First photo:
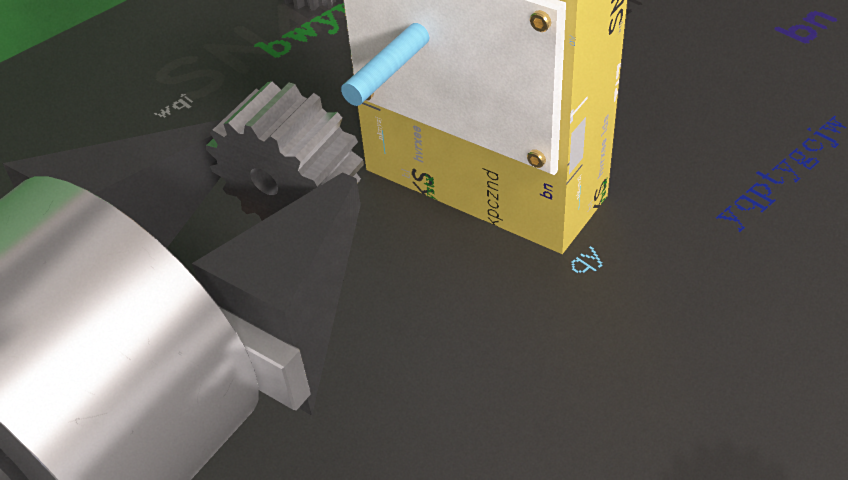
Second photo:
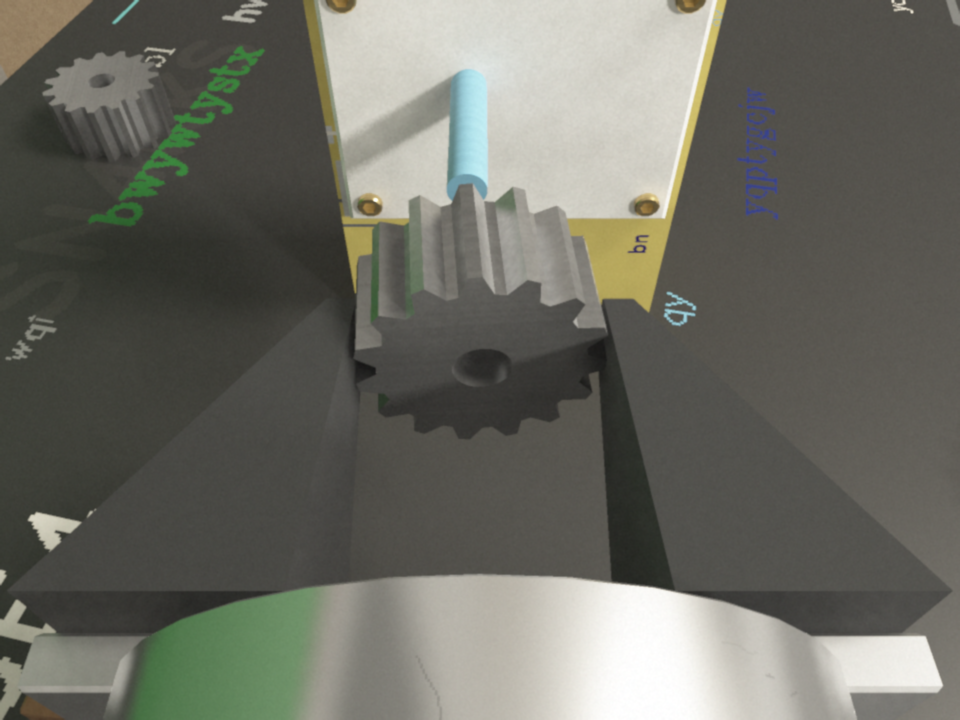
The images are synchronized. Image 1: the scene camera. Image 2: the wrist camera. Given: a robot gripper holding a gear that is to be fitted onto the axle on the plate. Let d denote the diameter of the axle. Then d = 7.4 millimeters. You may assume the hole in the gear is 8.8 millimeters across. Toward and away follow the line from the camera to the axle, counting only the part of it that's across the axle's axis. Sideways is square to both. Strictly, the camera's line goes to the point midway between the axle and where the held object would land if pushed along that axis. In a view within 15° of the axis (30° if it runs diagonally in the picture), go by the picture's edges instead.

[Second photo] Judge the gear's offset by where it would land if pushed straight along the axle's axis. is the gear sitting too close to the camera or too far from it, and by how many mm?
too close to the camera, 0.8 mm

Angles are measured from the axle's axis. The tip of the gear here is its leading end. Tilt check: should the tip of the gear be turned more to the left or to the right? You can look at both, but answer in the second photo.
right

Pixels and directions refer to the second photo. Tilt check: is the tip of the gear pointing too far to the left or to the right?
left

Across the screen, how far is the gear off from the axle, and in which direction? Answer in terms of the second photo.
1.3 mm to the right

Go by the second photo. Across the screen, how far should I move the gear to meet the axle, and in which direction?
1.3 mm to the left

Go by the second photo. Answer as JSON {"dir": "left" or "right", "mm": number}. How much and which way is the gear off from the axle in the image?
{"dir": "right", "mm": 1.3}
